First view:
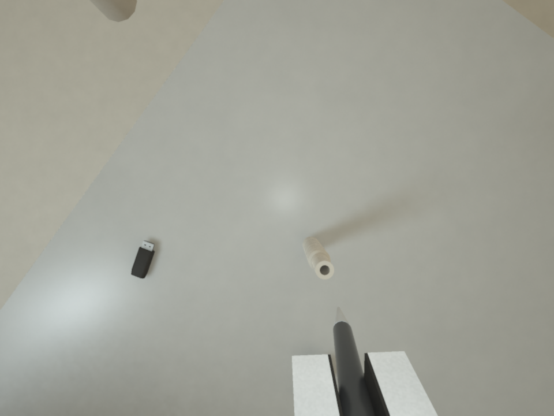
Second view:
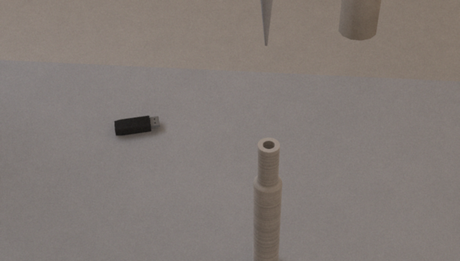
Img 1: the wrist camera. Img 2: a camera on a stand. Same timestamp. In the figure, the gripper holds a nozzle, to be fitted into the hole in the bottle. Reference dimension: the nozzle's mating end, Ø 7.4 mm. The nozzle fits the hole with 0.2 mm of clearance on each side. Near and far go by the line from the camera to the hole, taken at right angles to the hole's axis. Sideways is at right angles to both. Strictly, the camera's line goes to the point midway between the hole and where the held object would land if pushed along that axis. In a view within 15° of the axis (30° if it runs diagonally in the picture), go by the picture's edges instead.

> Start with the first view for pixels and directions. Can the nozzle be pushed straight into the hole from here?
Not yet. Swing the nozzle's rear end 5° right and 7° away from the camera, pivoting on its tip. Move the nozzle 3.3 mm right. Then slide it straight in.
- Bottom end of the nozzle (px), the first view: [338, 308]
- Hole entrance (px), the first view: [324, 270]
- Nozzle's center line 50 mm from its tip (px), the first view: [346, 352]
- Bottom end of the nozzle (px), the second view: [266, 45]
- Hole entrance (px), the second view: [268, 144]
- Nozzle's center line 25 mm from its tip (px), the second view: [266, 2]
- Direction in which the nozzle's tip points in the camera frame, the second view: [0.03, 0.85, 0.53]
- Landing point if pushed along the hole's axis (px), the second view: [264, 143]
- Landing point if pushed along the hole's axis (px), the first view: [320, 271]
